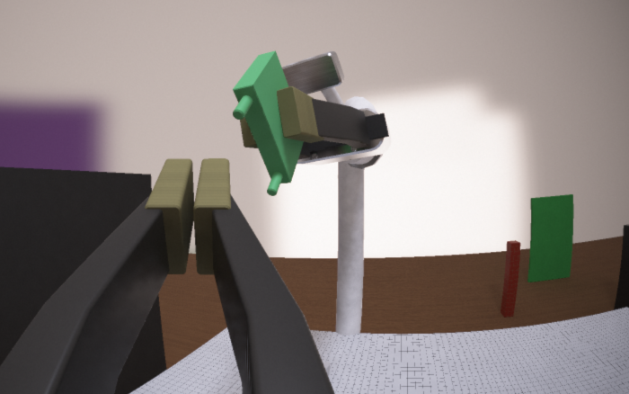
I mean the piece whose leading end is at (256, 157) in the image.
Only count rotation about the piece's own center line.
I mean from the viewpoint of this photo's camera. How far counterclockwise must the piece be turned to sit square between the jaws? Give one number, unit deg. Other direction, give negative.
6.2
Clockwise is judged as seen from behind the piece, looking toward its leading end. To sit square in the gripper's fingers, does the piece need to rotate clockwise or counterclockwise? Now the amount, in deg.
Clockwise, 6.2°
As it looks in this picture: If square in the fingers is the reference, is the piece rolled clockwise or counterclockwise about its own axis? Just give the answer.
Clockwise
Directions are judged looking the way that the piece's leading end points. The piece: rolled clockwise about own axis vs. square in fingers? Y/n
No
